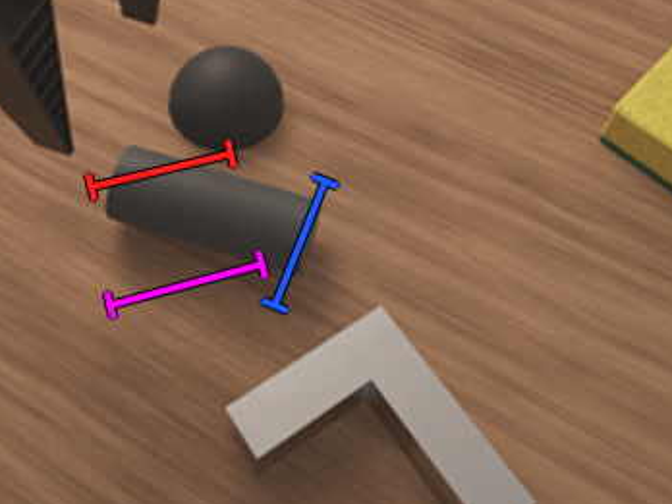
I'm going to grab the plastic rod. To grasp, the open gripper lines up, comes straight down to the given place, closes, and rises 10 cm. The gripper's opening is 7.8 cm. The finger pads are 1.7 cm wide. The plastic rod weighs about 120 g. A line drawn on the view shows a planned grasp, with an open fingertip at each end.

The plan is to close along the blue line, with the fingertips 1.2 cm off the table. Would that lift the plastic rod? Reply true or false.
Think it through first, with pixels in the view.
Open fingertips: (274, 305) and (325, 181)
Way in: clear.
The fingers overlap it by 2.9 cm from their tips.
Width at the pads: 4.1 cm
Once gripped, the pads press on it head-on.
Weight: about 120 g
Center of mass: (214, 209), 4.8 cm horizontally from the middle of where it's gripped
The pads can hold that.
Answer: true
